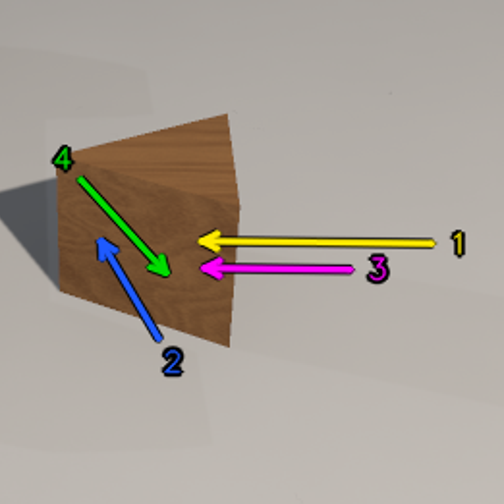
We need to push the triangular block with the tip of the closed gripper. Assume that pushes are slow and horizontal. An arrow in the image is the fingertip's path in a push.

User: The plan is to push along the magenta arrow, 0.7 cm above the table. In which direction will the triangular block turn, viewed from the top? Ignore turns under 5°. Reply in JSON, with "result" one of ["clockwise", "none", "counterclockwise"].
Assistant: {"result": "none"}
